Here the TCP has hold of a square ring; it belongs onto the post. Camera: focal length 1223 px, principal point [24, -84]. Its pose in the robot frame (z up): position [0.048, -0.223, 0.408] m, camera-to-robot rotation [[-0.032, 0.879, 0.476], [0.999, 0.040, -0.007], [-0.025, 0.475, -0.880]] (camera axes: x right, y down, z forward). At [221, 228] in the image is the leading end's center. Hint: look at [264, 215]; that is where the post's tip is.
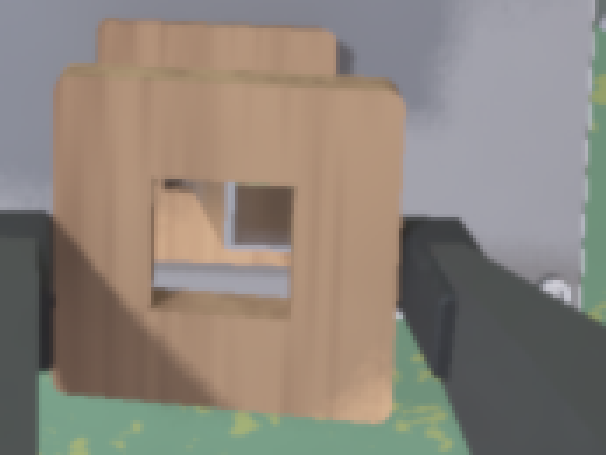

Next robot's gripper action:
Swing the square ring's tail end 9 degrees right and 7 degrees up in the image, pivoting on its leading end. Move the square ring 8 mm right. Then slide it straight on.
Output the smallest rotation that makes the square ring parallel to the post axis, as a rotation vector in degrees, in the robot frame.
[-8, -7, -4]
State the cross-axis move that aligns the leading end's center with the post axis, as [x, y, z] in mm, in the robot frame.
[1.0, 8.0, 0.5]
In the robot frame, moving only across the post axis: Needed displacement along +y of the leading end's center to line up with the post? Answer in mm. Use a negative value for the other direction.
8
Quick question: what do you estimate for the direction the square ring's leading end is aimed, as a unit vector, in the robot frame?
[0.34, 0.16, -0.93]
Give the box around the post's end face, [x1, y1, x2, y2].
[232, 184, 295, 246]
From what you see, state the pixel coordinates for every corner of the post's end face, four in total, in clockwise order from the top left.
[234, 184], [295, 186], [293, 246], [232, 244]
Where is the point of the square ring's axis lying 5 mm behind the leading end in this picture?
[221, 243]
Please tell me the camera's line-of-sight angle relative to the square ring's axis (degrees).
22 degrees
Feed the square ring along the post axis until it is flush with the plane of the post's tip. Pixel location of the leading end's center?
[209, 205]
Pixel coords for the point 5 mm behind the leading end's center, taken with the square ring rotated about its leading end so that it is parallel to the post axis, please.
[227, 238]
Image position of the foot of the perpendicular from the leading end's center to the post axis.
[281, 239]
